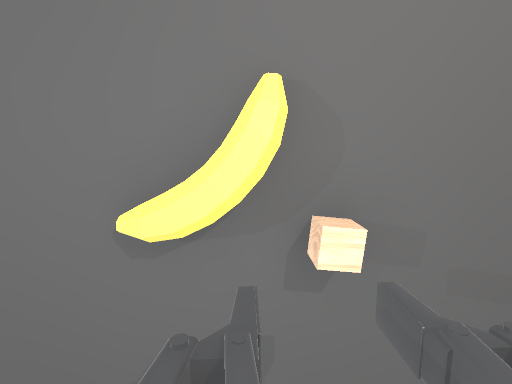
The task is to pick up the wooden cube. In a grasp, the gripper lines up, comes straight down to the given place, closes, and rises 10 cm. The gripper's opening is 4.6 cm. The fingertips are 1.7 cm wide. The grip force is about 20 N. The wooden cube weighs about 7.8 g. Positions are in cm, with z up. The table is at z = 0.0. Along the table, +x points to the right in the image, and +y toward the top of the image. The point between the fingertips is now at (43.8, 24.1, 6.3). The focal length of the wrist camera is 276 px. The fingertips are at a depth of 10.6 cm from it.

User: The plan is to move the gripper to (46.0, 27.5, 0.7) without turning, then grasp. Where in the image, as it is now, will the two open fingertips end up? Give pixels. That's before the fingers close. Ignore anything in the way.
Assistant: (292, 194) and (372, 192)

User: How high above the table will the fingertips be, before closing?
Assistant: 0.7 cm

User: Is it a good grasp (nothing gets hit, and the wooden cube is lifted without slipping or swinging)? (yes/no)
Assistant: no

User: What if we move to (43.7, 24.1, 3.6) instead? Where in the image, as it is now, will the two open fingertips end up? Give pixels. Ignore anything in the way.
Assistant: (253, 275) and (348, 272)
